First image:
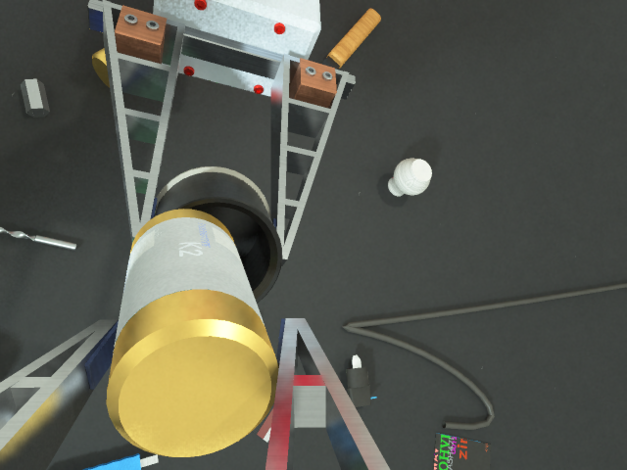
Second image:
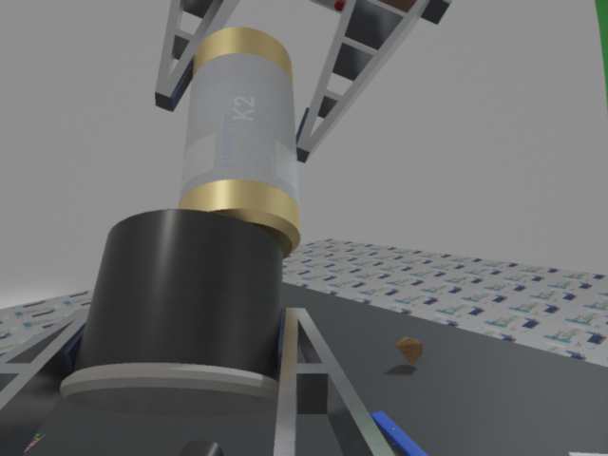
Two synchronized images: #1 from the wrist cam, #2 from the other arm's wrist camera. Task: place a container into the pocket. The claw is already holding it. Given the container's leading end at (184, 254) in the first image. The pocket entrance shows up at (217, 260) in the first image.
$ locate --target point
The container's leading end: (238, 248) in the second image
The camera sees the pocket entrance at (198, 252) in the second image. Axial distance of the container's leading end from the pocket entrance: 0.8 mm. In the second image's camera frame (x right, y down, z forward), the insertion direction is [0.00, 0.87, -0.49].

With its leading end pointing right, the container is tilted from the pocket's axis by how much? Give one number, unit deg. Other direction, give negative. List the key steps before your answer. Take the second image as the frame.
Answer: Leading end at (238, 248)
50 mm back along its center line: (243, 97)
If it were straight, that would be at (251, 97)
The difference has a component of 8.2 px left
At about 3.42 px/mm, that's 8.2 / 3.42 = 2.4 mm
Its rear end leans asin(2.4 / 50) = 3° that way, so its leading end points right
Answer: 3
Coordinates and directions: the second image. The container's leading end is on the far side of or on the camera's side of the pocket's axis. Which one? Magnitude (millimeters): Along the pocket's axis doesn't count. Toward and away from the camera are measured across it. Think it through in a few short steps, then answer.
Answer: The second image: leading end at (238, 248), pocket at (198, 252)
The first image: leading end at (184, 254), pocket at (217, 260)
Let g be the gap along the axis, d the offset away from the second image's camera, and s the offset to the right in the second image
s ≈ 9.5 mm
In the second image it looks 2.2 mm out along the axis: 0.9 g - 0.43 d + 0.02 s = 2.2
In the first image it looks -3.2 mm out along the axis: 0.42 g + 0.91 d - 0.08 s = -3.2
Solving: g = 0.8 mm, d = -3.0 mm
Answer: 3.0 mm to the camera's side
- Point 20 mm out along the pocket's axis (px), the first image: (221, 291)
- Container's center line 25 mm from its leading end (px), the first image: (188, 294)
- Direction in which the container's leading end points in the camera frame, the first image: [-0.29, -0.36, 0.89]
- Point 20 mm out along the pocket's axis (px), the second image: (207, 184)
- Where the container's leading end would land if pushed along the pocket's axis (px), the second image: (238, 250)
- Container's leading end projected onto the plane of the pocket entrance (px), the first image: (184, 253)
